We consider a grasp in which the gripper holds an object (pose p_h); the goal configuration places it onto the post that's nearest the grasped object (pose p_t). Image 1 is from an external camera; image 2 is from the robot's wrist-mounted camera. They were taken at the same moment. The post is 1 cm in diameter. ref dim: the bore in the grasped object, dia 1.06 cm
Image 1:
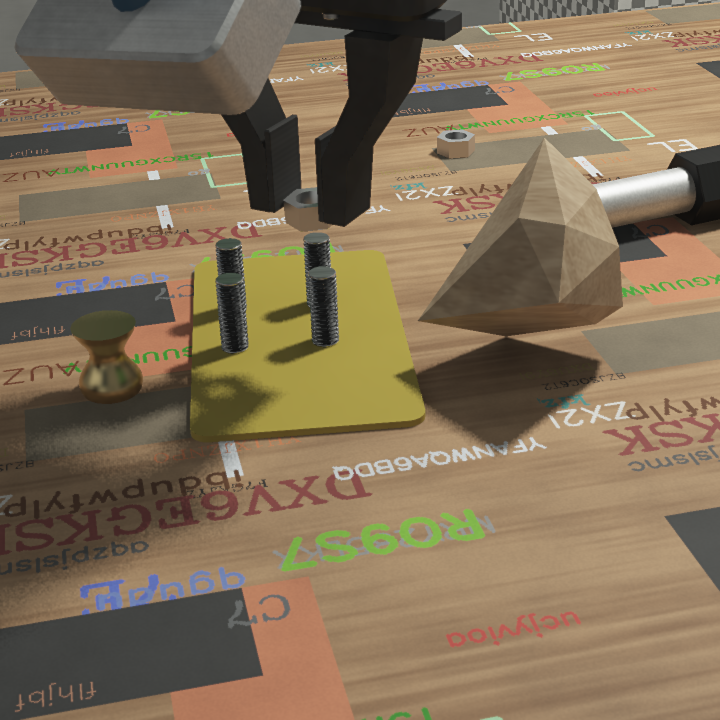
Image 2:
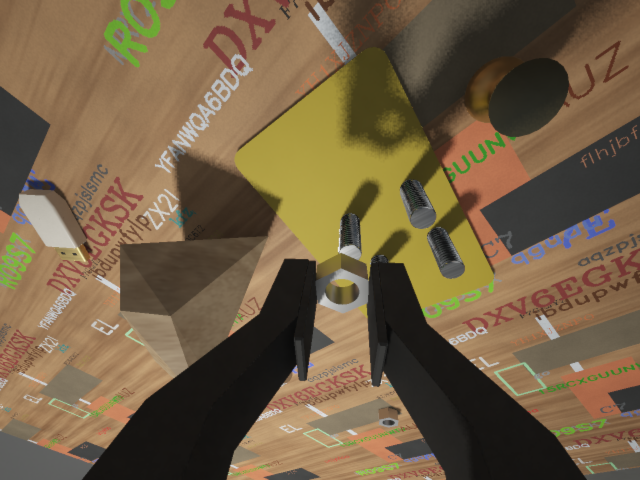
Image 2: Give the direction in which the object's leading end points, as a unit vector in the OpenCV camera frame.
[0.06, -0.53, 0.85]

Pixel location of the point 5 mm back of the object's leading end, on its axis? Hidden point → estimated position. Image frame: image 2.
(342, 284)

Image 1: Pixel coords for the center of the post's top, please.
(322, 271)

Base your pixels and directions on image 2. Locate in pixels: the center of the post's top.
(350, 254)

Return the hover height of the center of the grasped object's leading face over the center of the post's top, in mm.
23.3

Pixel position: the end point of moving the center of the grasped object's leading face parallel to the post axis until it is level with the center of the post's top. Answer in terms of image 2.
(343, 236)

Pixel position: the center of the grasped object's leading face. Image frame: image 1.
(313, 220)

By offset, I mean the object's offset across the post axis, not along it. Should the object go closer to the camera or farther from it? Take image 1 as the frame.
Farther

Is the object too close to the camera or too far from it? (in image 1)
Too close

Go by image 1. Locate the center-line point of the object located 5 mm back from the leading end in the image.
(311, 207)

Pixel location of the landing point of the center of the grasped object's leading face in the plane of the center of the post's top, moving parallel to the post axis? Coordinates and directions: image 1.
(316, 283)

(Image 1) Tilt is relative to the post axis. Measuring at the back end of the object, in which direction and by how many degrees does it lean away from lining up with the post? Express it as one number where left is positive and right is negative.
+2°

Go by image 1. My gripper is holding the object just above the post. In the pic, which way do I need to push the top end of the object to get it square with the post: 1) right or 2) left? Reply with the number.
1

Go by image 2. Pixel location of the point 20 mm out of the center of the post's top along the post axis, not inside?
(349, 287)

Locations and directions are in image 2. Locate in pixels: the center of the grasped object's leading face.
(342, 274)

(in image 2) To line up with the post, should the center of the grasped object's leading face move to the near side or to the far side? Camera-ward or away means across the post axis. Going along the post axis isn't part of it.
far side

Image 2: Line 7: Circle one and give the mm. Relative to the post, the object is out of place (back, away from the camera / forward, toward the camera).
Forward, toward the camera, 8.9 mm
